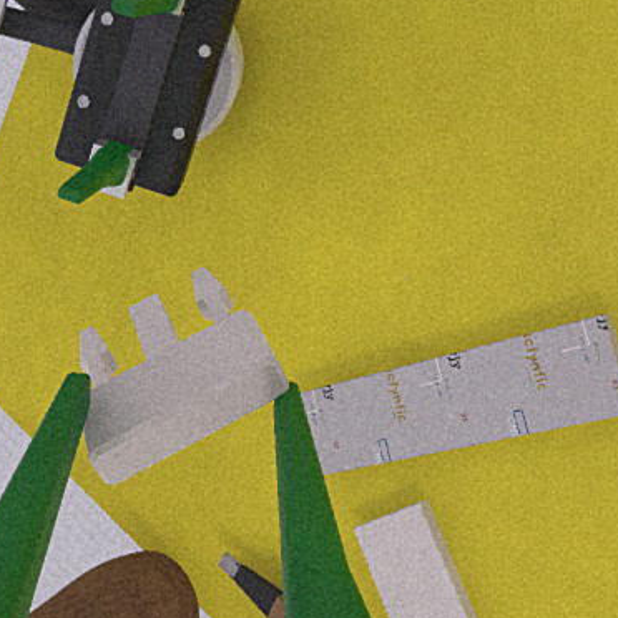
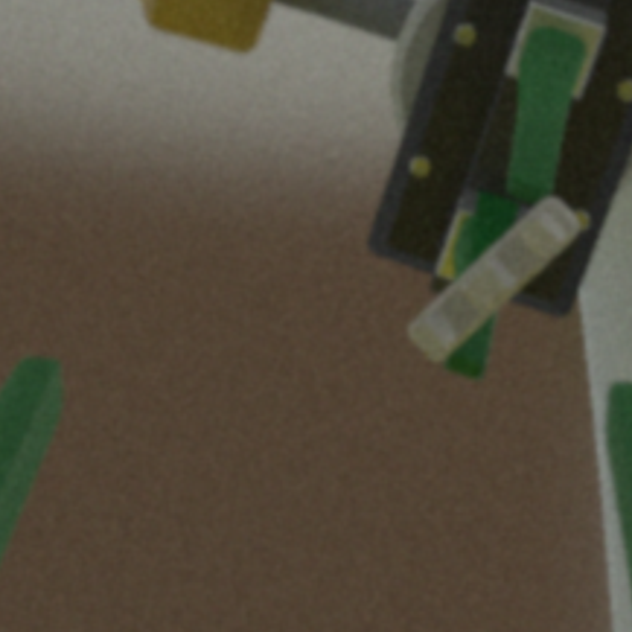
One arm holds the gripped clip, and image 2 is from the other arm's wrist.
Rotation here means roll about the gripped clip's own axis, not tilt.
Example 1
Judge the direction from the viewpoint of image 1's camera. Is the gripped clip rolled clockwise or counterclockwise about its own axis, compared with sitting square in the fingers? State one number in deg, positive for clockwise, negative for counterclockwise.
-27
